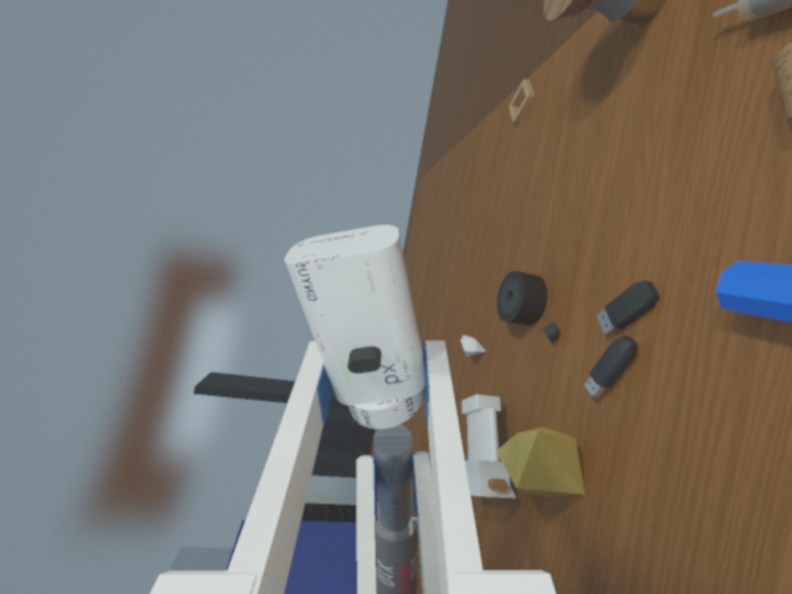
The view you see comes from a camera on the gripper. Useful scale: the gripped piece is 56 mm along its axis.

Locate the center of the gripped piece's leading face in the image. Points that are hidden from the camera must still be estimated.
(386, 399)
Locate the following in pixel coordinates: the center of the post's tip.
(392, 438)
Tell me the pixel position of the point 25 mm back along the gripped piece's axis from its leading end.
(369, 339)
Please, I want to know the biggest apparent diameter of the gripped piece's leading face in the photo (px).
74
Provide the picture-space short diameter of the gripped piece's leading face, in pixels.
53
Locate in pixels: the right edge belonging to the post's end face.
(412, 437)
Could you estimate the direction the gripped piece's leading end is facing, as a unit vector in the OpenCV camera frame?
[0.18, 0.85, 0.50]
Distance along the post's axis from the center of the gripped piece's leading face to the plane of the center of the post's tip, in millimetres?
28.9 mm
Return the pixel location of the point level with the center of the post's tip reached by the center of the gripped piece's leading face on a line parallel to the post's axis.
(388, 454)
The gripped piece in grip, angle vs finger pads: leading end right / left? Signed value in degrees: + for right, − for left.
10
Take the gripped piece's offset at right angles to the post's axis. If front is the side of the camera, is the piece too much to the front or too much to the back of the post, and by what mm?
Too much to the front, 7.0 mm.
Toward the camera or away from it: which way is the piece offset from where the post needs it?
Toward
